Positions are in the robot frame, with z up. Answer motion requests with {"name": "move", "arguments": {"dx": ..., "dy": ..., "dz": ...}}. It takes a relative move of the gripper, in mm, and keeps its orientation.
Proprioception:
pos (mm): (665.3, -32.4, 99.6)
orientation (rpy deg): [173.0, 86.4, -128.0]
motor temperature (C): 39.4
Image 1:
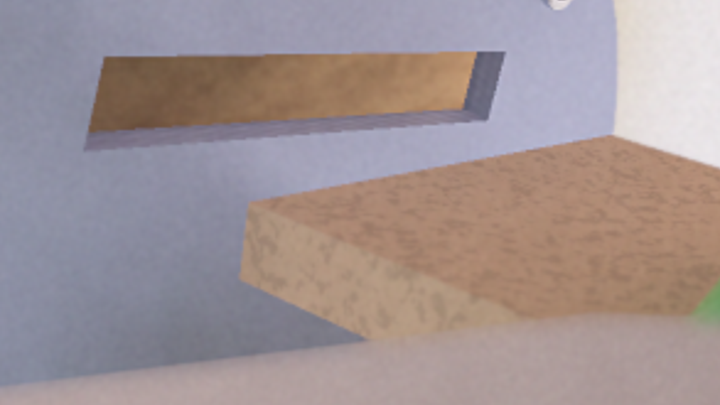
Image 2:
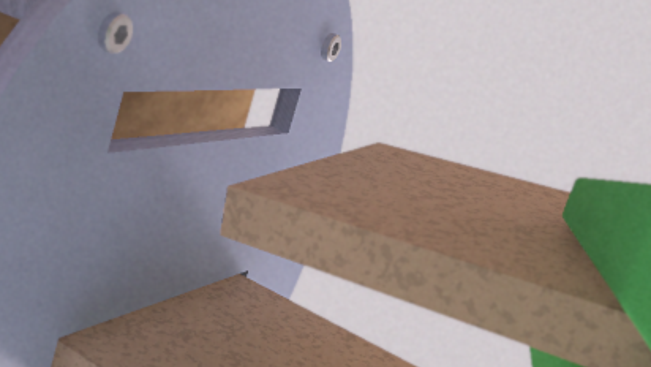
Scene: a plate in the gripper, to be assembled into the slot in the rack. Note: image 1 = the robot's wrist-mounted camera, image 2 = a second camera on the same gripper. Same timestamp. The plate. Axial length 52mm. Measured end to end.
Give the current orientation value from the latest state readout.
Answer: [173.0, 86.4, -128.0]
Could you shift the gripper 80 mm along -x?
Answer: {"name": "move", "arguments": {"dx": -80.0, "dy": 0.0, "dz": 0.0}}
